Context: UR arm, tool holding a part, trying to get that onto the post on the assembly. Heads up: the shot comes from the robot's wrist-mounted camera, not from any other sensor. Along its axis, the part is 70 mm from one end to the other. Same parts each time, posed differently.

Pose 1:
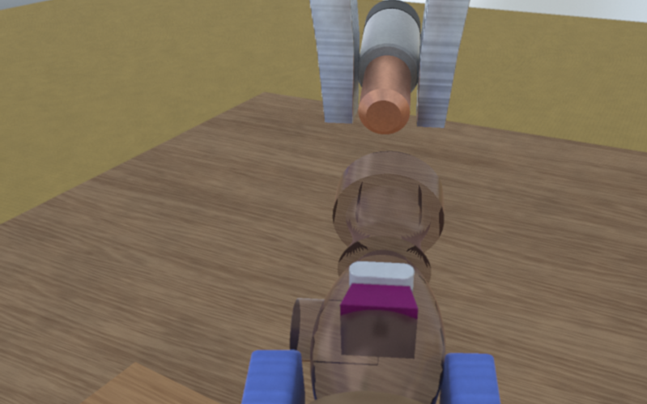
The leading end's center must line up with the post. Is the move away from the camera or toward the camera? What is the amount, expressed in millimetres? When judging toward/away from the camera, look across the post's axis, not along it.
Toward, 3.2 mm

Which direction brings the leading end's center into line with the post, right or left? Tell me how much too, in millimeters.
Left, 2.9 mm

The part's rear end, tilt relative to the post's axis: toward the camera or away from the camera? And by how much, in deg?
0°
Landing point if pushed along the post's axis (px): [394, 129]

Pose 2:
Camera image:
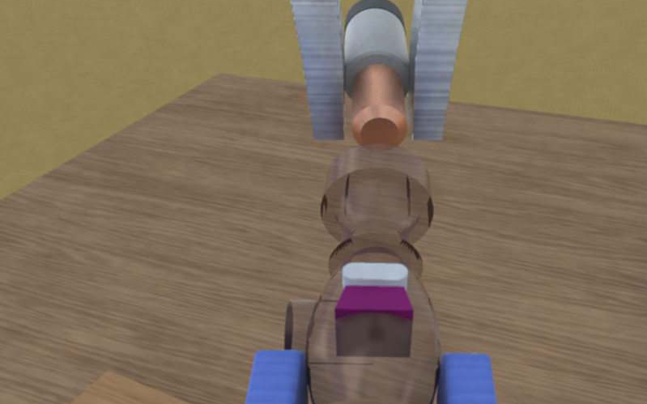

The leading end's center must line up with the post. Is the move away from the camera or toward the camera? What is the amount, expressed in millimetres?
Toward, 2.5 mm

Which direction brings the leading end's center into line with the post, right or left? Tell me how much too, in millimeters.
Right, 0.9 mm

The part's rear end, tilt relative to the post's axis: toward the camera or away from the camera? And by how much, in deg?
0°
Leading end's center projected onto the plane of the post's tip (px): [376, 143]

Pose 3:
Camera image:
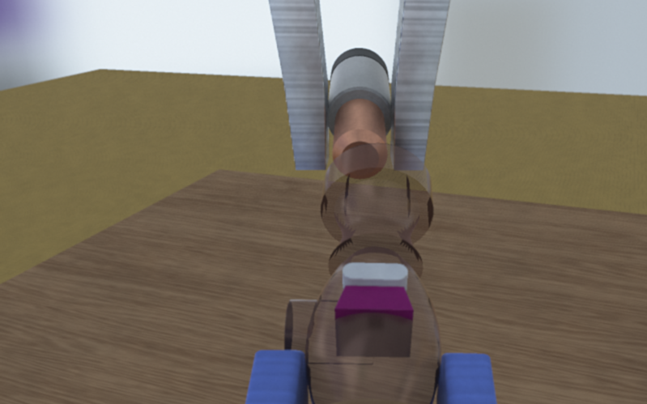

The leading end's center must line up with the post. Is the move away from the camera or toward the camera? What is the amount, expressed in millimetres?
0.0 mm

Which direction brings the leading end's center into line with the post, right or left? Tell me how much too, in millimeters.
Left, 3.6 mm

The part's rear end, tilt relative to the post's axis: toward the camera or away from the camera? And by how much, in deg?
Away, 10°
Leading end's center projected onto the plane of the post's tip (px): [376, 158]

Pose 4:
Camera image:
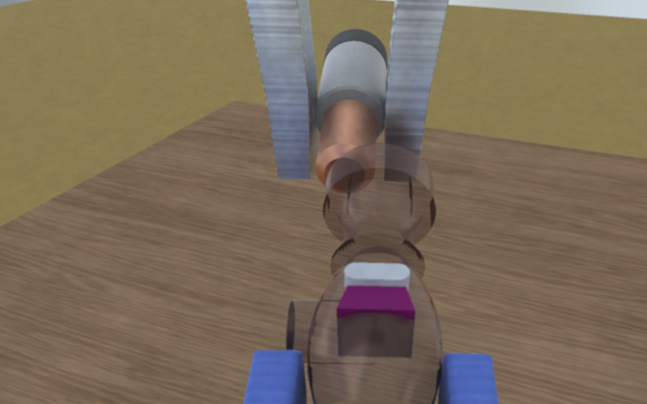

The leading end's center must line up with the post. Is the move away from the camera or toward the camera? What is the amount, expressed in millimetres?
Toward, 1.1 mm

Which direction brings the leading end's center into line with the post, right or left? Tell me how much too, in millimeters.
Left, 7.4 mm

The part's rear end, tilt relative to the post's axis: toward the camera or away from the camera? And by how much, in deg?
Away, 2°
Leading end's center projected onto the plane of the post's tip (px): [380, 181]

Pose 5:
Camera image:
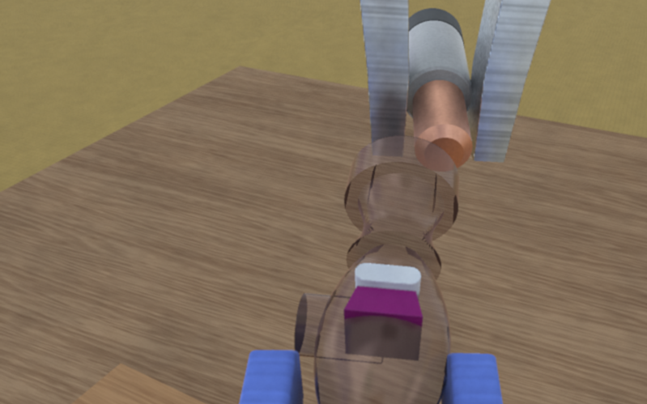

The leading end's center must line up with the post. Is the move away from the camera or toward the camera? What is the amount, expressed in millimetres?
Away, 1.2 mm

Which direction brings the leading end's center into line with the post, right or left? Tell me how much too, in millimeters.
Right, 8.5 mm

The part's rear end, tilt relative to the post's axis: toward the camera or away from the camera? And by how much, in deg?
Away, 2°
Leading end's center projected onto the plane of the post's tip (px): [403, 152]

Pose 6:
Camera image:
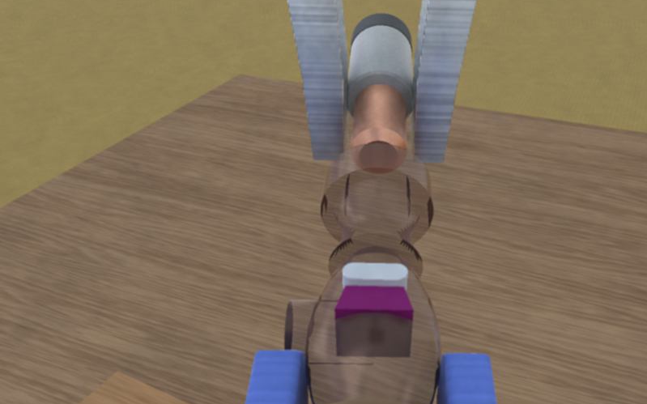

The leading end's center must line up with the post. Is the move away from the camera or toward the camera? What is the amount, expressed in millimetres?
0.0 mm

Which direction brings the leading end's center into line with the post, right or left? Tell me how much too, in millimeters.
0.0 mm

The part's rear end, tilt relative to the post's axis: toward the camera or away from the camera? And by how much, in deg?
0°
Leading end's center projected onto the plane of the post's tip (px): [378, 156]
